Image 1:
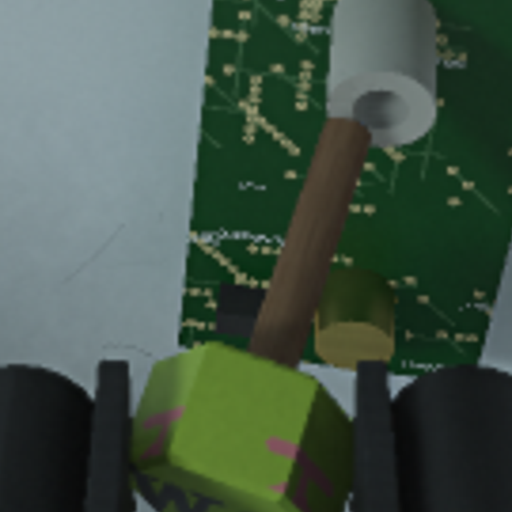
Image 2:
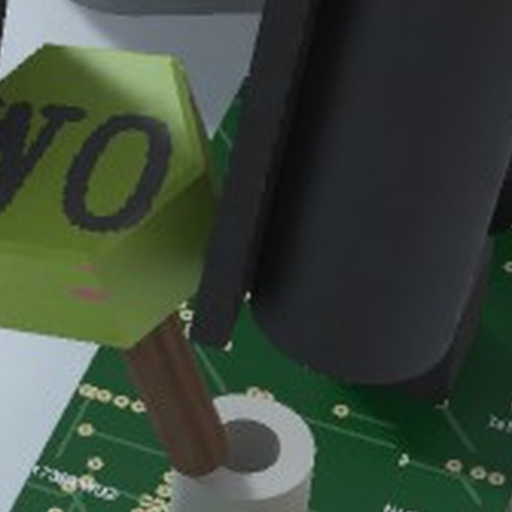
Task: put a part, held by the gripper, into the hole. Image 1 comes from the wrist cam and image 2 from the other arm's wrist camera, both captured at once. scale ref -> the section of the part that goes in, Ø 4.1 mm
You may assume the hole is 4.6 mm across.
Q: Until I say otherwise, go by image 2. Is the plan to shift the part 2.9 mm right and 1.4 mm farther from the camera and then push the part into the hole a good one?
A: Not yet. Tilt the part's tail end 16.0 deg right and 10.1 deg farther from the camera, pivoting on its leading end. Then make that move, and guide it straight in.
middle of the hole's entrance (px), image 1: [381, 109]
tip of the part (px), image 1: [348, 131]
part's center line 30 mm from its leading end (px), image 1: [229, 488]
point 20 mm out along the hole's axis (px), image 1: [374, 316]
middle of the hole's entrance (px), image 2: [245, 446]
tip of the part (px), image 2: [198, 449]
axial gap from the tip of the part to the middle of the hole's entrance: 0.8 mm
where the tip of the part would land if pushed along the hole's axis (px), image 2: [197, 457]
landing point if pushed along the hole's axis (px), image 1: [348, 123]

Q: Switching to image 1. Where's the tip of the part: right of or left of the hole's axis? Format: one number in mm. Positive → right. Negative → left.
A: -2.6
